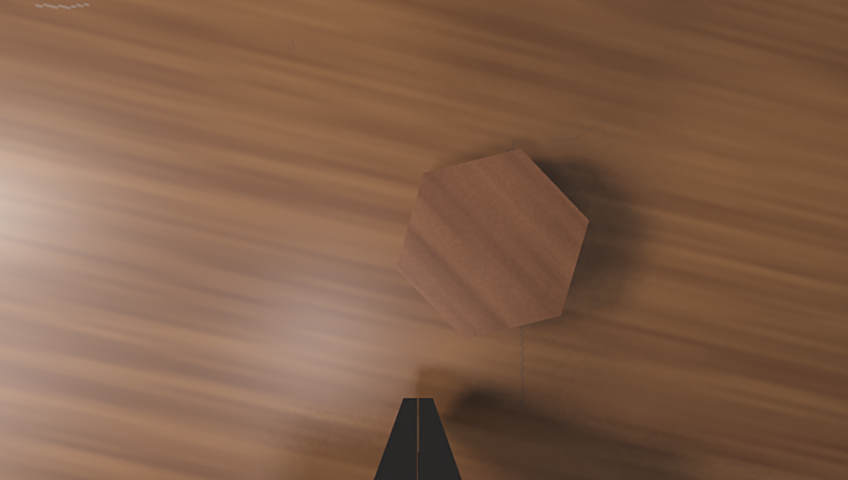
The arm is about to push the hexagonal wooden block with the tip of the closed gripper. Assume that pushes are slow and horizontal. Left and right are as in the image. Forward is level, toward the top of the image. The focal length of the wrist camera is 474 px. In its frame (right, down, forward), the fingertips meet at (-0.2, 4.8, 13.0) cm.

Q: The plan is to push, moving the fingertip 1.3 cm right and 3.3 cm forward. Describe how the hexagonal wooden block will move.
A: It slides along with almost no turn.
